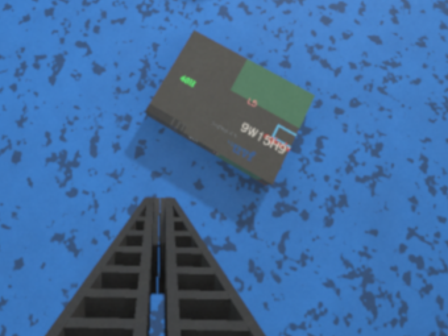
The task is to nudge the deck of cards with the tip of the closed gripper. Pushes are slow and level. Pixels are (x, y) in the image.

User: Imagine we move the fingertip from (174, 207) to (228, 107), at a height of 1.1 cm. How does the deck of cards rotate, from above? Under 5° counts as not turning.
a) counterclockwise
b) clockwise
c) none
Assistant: c
